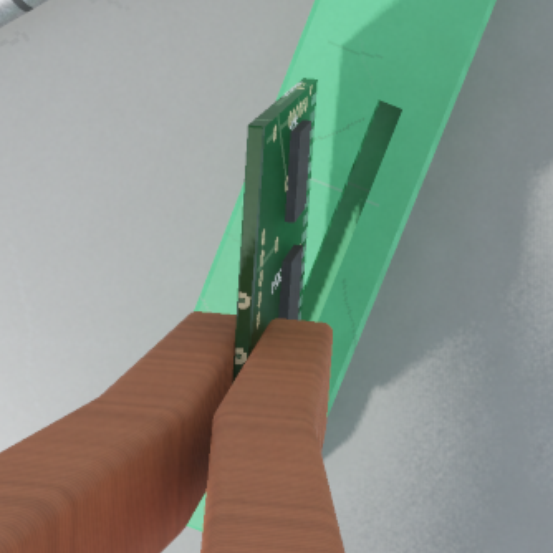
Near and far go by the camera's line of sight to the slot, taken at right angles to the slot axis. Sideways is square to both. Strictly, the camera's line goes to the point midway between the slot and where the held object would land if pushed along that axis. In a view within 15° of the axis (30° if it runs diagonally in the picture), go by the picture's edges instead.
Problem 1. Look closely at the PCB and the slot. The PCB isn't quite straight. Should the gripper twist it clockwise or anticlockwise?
clockwise
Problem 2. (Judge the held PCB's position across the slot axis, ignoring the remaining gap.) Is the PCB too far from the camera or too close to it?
Too close to the camera, by 1.8 mm.
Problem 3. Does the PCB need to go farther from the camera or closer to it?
Farther from the camera, by 1.8 mm.
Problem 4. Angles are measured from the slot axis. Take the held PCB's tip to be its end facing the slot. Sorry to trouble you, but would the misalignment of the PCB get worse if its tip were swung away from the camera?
No
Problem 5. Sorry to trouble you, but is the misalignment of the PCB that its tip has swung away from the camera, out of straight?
No
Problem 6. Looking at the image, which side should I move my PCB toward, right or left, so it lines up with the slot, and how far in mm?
Right, 2.1 mm
